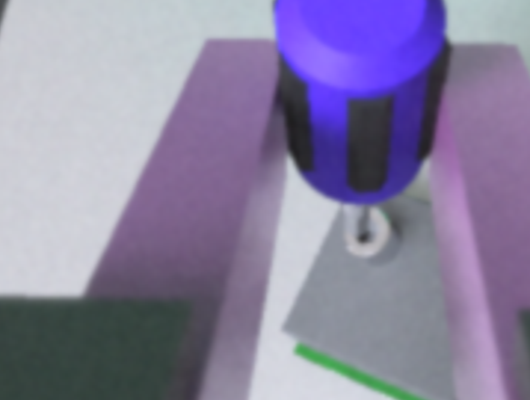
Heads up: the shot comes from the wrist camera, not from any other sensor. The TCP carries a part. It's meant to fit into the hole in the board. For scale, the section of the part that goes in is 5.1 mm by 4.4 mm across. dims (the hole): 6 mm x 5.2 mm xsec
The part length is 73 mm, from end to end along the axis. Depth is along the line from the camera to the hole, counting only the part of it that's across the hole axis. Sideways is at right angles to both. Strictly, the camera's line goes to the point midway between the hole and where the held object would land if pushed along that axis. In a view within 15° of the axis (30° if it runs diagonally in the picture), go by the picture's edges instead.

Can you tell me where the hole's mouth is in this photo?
(366, 231)

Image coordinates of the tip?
(356, 224)

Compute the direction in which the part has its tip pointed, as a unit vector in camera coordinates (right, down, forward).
[0.02, 0.45, 0.89]

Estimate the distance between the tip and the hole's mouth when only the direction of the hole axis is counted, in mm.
17.8

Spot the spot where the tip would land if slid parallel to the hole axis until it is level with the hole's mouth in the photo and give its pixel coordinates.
(391, 256)

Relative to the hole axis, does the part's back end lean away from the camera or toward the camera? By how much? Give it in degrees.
17° toward

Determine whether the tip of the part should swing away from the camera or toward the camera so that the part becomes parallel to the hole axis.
toward

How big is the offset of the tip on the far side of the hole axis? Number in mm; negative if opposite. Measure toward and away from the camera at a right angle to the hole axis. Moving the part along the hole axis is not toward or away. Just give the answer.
-8.2

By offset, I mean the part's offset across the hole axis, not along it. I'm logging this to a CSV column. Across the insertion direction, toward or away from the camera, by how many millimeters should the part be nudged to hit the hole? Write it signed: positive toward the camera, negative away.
-8.2

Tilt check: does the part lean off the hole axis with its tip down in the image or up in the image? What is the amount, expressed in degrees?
16° down
